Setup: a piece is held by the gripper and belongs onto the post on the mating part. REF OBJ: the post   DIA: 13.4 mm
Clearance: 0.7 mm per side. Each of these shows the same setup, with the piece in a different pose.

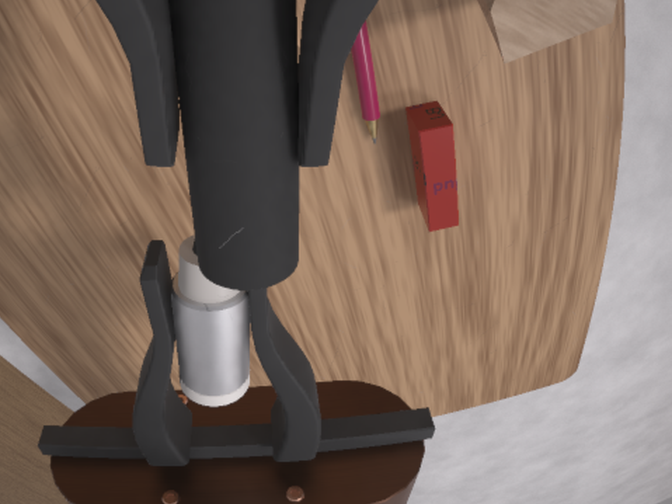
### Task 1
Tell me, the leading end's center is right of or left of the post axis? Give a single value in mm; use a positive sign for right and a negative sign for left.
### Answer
7
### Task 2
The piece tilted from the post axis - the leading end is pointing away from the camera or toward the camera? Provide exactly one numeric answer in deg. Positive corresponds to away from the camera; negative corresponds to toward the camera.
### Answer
-0.2
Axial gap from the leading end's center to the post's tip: 1 mm

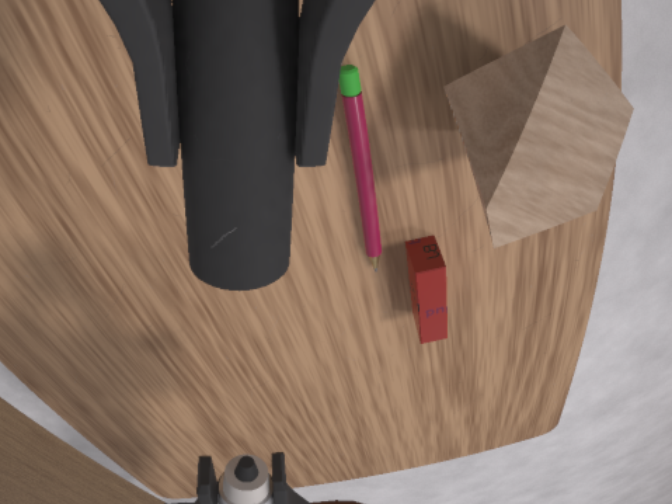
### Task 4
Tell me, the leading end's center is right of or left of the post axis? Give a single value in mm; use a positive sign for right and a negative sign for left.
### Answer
-2
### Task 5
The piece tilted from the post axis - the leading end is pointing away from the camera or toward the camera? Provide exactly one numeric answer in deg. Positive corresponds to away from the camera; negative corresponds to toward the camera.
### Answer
-0.3
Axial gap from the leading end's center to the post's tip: 69 mm

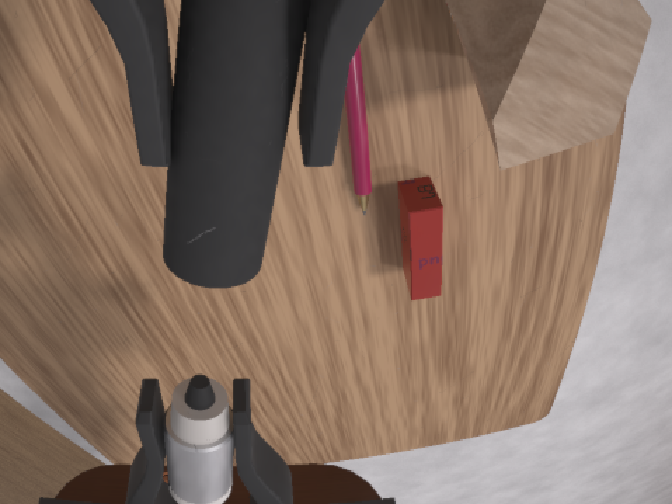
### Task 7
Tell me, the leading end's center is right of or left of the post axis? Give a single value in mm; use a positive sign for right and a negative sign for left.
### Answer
2
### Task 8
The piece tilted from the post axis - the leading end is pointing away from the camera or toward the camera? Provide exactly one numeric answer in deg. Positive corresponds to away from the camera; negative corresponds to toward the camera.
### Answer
1.1
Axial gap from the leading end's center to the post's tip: 30 mm

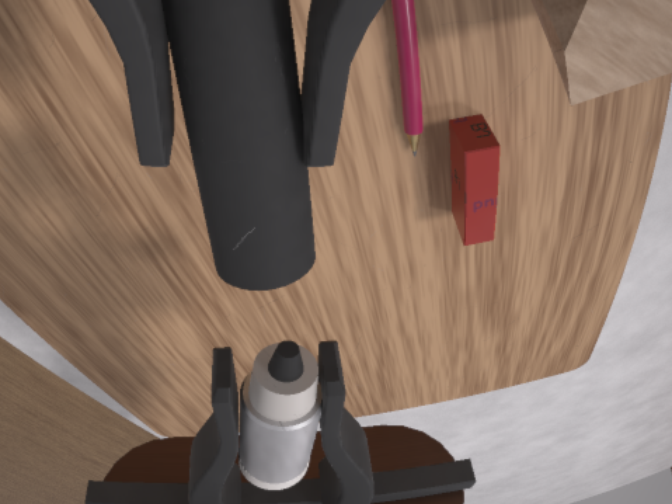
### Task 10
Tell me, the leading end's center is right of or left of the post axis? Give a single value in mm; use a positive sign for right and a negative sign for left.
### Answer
-5
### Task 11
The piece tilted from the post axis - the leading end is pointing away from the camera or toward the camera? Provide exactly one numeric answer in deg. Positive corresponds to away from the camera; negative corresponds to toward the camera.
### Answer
-6.3
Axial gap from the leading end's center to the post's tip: 13 mm

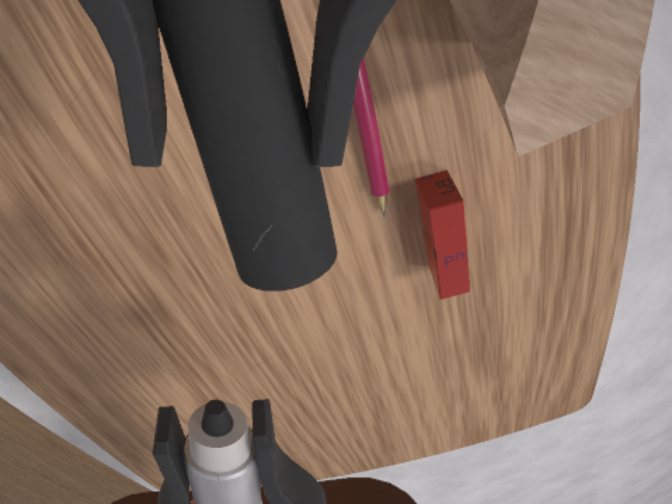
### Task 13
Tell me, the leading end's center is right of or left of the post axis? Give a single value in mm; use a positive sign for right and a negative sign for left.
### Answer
14
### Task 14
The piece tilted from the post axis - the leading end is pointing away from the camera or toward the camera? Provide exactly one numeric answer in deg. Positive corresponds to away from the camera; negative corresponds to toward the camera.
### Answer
-3.3
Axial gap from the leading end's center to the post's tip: 30 mm

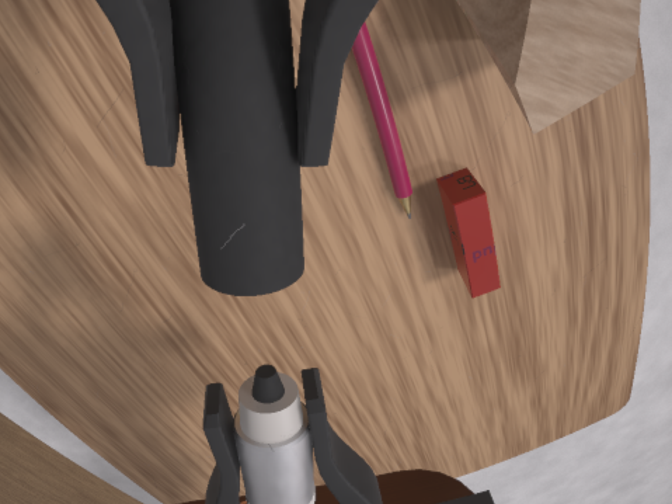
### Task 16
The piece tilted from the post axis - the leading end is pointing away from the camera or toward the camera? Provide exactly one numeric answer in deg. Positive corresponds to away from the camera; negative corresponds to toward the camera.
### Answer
-3.0
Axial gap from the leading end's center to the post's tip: 24 mm

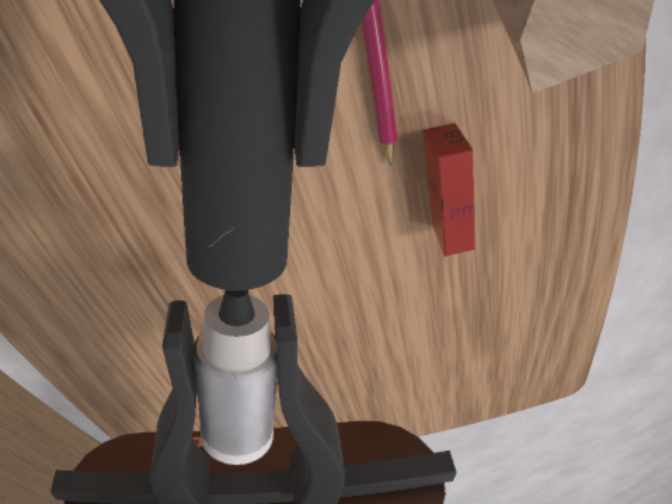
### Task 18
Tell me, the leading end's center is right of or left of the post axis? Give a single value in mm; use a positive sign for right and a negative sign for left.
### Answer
0
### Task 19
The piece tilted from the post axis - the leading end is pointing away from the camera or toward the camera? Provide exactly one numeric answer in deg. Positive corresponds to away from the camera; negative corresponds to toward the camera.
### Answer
0.0
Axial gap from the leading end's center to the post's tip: 7 mm

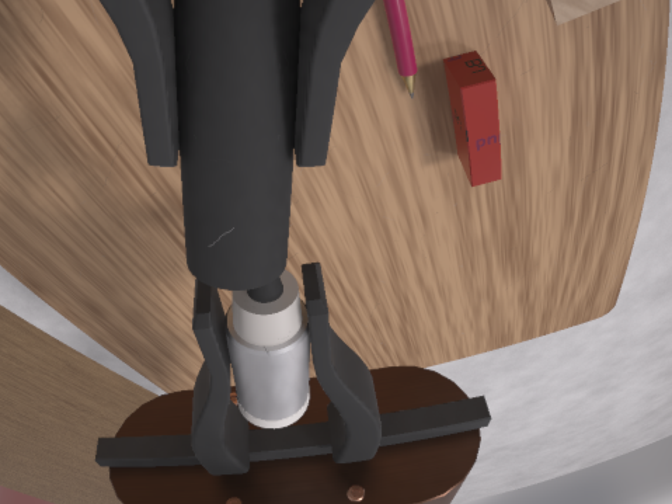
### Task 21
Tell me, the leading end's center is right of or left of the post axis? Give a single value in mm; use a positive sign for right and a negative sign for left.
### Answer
-4
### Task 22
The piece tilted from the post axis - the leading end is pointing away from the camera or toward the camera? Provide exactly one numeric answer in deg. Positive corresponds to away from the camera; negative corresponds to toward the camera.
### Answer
-8.5
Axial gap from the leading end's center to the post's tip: 2 mm
